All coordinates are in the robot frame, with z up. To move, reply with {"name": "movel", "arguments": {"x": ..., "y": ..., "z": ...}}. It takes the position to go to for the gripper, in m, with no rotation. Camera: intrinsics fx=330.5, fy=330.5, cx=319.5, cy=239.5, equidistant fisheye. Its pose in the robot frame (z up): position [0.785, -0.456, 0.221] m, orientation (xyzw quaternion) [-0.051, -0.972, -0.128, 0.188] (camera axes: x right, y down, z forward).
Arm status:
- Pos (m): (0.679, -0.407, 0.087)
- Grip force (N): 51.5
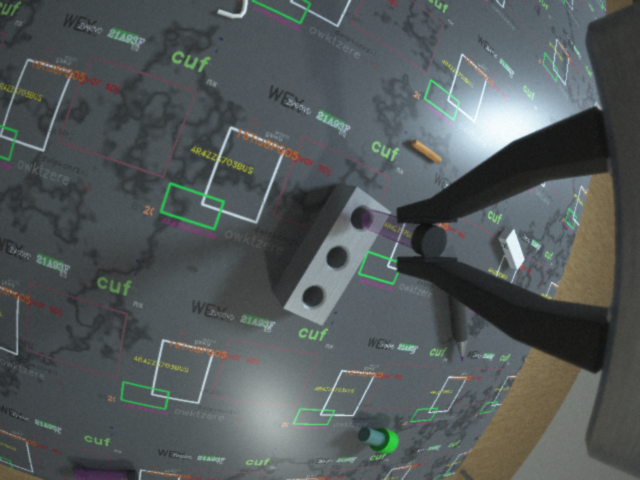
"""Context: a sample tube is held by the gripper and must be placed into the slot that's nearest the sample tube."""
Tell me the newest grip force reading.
51.5 N
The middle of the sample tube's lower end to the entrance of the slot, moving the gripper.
{"name": "movel", "arguments": {"x": 0.680, "y": -0.406, "z": 0.078}}
